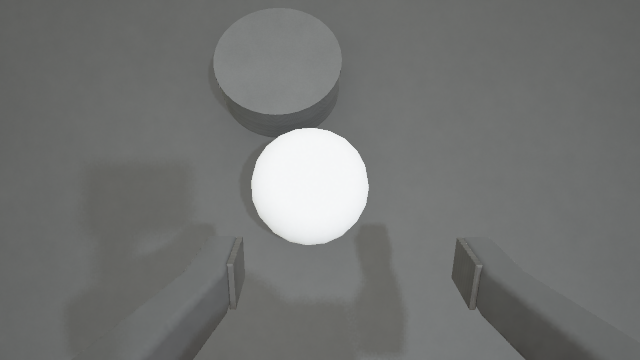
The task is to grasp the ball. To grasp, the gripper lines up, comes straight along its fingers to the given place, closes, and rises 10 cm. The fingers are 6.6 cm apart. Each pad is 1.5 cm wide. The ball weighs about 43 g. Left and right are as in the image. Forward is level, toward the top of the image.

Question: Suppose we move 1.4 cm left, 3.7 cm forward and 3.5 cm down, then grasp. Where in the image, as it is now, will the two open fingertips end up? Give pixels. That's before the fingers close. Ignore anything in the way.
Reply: (228, 184) and (383, 185)

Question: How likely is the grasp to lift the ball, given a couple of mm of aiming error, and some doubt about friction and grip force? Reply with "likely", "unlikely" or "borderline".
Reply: borderline

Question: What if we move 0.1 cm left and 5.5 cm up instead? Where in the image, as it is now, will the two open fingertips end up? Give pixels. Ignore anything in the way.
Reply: (192, 204) and (536, 206)

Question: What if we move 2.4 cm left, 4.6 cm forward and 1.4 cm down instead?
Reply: (195, 143) and (367, 144)
